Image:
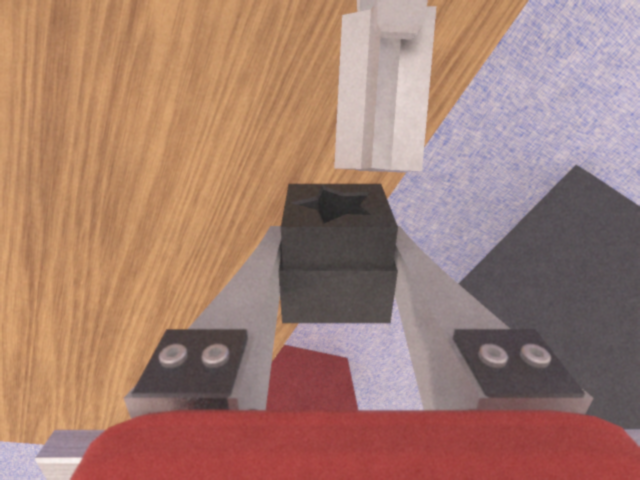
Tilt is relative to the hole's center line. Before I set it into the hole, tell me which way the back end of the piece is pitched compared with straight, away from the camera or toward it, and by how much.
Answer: Away from the camera by 22.5°
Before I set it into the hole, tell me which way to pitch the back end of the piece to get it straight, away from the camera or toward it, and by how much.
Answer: Toward the camera by 22.5°
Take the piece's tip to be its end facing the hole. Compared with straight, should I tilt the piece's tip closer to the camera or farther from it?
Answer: Farther from the camera.
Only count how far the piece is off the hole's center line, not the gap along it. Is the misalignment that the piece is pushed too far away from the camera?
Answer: No
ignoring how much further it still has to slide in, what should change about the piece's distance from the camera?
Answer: make it farther
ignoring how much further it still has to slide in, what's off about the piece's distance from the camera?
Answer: it's too close
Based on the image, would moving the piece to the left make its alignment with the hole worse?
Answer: No
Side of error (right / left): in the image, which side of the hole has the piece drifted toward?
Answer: Right
